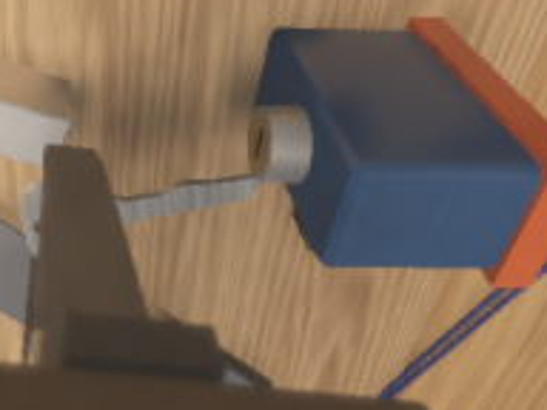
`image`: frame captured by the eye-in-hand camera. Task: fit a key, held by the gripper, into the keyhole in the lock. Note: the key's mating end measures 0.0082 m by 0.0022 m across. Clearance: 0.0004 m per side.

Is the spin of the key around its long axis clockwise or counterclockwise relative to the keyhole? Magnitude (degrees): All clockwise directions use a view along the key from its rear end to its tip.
Unclear from this view: probably between 19° clockwise and 18° counterclockwise. A closer look or another angle would help.

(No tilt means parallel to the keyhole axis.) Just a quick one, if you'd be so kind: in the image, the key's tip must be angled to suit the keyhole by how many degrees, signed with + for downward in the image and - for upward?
+12°

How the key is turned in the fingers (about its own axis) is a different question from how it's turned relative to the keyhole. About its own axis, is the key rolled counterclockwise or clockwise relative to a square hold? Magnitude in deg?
Can't tell exactly from this view: probably between 10° clockwise and 27° counterclockwise. I'd look again from closer, or from another side.

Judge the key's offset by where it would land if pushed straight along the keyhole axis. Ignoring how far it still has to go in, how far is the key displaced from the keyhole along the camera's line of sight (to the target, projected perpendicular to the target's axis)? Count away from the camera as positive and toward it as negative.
-7.5 mm

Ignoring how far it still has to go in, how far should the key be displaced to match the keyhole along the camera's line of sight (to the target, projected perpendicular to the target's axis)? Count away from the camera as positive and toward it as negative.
+7.5 mm

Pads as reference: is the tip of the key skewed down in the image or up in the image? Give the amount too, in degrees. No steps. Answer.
Up, 16°

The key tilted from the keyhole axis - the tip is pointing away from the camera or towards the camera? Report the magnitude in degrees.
Towards, 2°
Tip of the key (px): [257, 179]
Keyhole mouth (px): [259, 144]
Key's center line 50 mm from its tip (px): [43, 222]
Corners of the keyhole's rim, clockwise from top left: [261, 125], [264, 132], [256, 162], [253, 155]
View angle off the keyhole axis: 72°
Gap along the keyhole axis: 2.6 mm
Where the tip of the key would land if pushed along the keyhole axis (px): [268, 179]
